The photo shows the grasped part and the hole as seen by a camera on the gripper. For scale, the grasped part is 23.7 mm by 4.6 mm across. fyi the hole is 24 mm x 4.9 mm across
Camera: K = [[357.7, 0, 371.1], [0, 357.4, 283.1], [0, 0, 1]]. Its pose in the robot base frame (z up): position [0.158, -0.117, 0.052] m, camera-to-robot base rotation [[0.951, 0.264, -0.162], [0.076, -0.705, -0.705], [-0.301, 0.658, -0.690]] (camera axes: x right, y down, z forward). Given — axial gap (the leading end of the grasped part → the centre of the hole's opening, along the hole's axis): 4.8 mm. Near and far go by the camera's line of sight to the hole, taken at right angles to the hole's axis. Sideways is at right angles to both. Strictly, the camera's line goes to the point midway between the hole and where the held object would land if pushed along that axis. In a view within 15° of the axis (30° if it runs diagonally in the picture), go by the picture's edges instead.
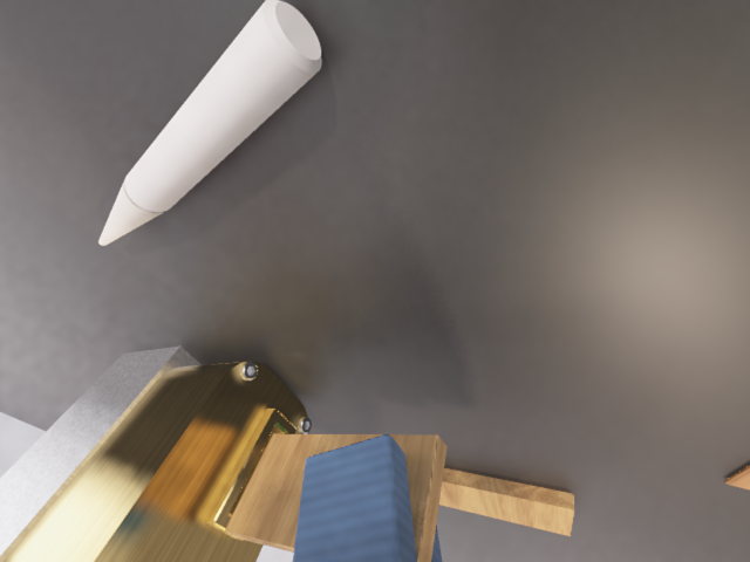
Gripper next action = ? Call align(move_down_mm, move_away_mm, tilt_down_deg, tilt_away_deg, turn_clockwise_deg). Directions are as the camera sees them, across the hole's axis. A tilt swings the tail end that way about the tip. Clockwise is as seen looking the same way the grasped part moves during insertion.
align(-3.0, 4.9, 2, 3, 0)
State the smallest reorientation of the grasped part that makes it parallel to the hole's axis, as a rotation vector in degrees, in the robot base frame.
[1, -1, -4]
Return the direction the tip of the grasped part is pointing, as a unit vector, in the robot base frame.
[-0.80, -0.60, 0.02]
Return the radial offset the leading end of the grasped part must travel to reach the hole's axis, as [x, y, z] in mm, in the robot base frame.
[2.0, -3.1, -4.4]
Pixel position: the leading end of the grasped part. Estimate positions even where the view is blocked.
x=256, y=482
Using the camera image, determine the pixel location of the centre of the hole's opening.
x=261, y=469
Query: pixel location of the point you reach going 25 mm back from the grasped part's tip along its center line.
x=328, y=490
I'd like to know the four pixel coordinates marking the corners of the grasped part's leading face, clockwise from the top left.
x=272, y=434, x=282, y=442, x=237, y=538, x=224, y=530
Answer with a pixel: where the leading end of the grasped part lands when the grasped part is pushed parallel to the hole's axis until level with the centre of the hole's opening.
x=244, y=479
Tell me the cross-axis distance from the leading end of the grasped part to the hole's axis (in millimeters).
5.7
